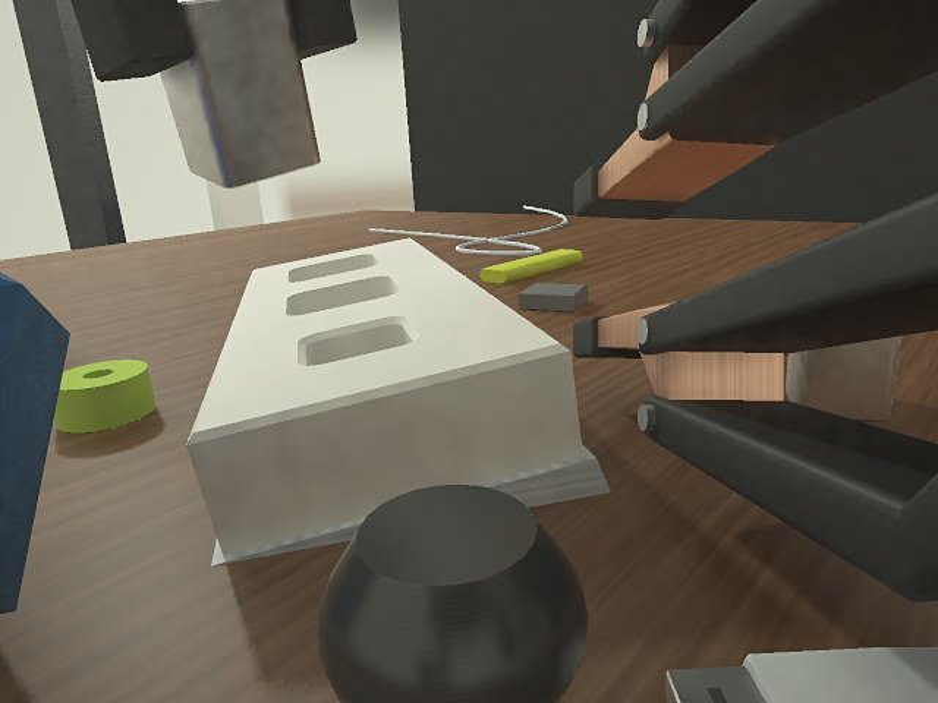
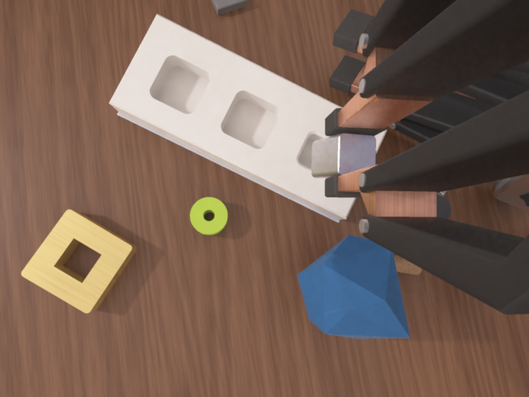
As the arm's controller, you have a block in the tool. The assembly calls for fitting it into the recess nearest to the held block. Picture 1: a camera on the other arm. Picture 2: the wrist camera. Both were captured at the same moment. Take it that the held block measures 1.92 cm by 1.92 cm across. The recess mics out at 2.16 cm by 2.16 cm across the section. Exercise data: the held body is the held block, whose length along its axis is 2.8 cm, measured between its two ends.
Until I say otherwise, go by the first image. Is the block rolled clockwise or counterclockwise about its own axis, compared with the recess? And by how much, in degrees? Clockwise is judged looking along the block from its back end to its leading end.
counterclockwise, 25 degrees

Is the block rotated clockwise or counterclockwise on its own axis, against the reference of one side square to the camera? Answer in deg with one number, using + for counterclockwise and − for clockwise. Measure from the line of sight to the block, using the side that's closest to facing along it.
+22

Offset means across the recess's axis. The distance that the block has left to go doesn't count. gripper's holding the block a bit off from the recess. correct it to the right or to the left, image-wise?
to the right

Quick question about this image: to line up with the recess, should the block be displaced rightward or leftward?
It should be displaced rightward.

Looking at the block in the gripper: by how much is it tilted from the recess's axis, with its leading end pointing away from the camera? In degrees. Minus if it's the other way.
+14

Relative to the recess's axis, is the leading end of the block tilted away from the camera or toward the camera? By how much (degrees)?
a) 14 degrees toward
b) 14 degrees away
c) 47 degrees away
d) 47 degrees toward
b

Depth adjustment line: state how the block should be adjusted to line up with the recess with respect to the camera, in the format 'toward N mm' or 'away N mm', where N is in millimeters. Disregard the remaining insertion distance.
away 1.0 mm

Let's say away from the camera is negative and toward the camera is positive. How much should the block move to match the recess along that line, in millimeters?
-1.0 mm
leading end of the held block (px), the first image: (255, 167)
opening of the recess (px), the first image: (356, 338)
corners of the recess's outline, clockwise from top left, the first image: (303, 337), (398, 315), (414, 340), (305, 366)
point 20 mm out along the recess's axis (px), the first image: (334, 244)
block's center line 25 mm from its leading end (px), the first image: (218, 18)
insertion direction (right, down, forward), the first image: [0.16, 0.93, 0.32]
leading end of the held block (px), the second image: (328, 160)
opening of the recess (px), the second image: (319, 153)
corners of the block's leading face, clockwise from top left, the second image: (311, 140), (344, 142), (343, 179), (310, 177)
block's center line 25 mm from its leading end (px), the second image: (353, 155)
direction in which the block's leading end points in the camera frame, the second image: [-0.31, -0.03, 0.95]
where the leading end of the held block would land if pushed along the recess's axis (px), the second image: (313, 170)
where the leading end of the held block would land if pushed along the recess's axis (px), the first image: (303, 352)

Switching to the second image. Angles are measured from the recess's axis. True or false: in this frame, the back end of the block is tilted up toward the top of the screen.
False

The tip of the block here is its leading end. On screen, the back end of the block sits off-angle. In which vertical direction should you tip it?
Up
